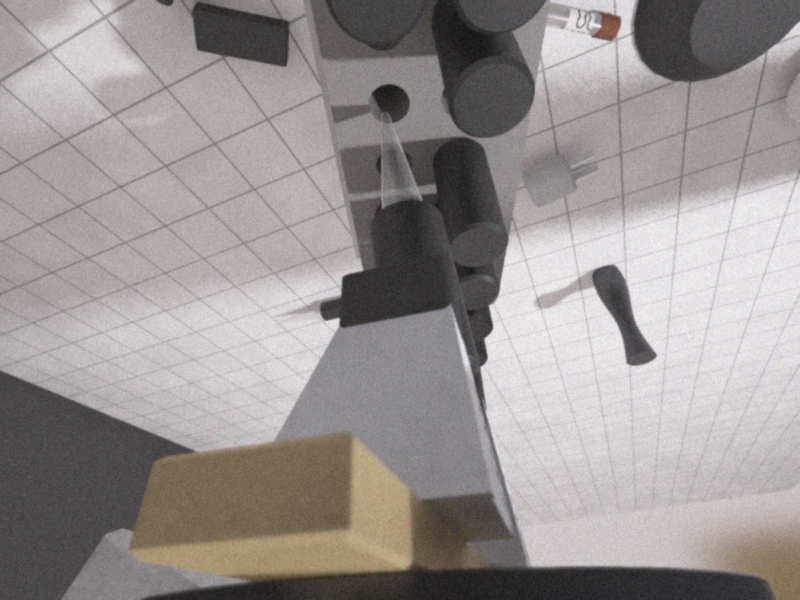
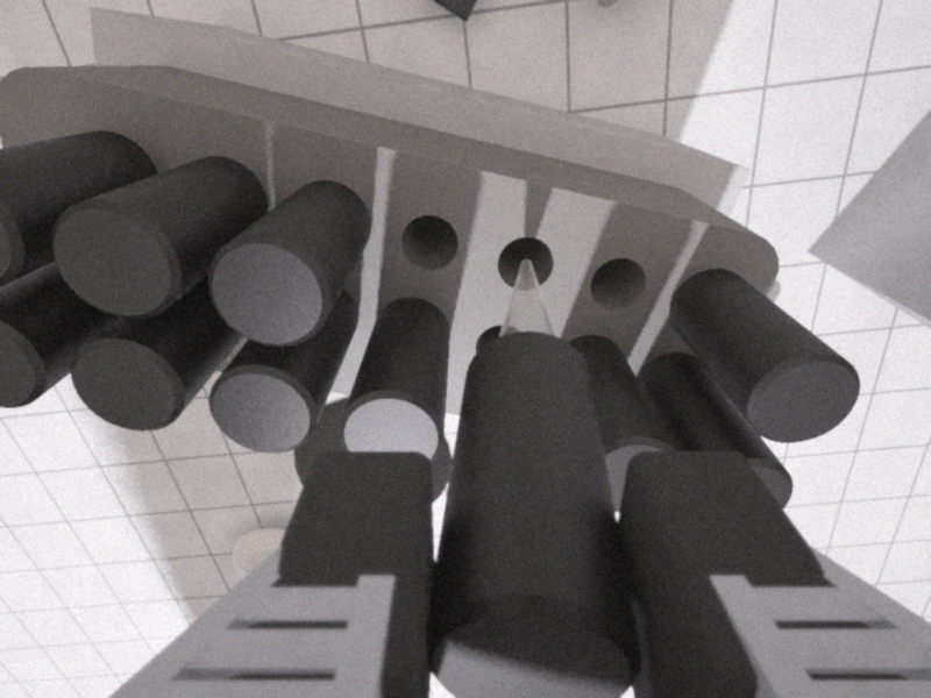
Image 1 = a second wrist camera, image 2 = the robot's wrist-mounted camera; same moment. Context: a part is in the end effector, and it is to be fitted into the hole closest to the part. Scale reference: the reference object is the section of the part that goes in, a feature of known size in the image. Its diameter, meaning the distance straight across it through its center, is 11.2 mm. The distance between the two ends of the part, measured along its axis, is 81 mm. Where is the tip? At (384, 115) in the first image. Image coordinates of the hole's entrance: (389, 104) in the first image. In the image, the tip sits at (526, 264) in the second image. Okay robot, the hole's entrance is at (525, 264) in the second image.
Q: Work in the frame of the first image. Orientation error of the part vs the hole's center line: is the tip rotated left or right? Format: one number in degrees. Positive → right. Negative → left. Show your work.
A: Tip at (384, 115)
50 mm back along its center line: (411, 251)
If it were straight, that would be at (391, 241)
The difference has a component of 18.9 px right
At about 4.53 px/mm, that's 18.9 / 4.53 = 4.2 mm
Its rear end leans asin(4.2 / 50) = 5° that way, so its tip points left
Answer: -5
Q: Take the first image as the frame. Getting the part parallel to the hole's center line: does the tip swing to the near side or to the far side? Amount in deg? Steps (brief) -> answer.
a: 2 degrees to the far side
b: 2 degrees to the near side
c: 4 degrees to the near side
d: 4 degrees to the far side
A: Tip at (384, 115)
50 mm back along its center line: (411, 251)
If it were straight, that would be at (391, 241)
The difference has a component of 11.6 px to the far side
At about 3.16 px/mm, that's 11.6 / 3.16 = 3.7 mm
Its rear end leans asin(3.7 / 50) = 4° that way, so its tip points to the near side
Answer: d
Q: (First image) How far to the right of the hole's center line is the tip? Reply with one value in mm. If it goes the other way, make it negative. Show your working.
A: Tip at (384, 115), hole at (389, 104)
Gap along the axis ≈ 4.3 mm
Pushed straight in, it lands at (384, 107)
Its miss has a component of 4.9 px left
Scale that way ≈ 3.47 px/mm
Offset = 4.9 / 3.47 = 1.4 mm
Answer: -1.4
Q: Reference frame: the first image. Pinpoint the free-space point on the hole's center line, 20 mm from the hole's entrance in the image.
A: (391, 145)
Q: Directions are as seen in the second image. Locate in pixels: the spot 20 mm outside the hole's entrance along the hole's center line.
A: (536, 301)
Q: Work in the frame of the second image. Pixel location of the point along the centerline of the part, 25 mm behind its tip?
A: (526, 323)
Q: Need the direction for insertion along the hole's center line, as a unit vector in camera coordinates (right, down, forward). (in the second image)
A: [0.00, -0.47, 0.88]
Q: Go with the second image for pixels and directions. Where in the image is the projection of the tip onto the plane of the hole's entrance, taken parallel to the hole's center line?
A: (524, 257)
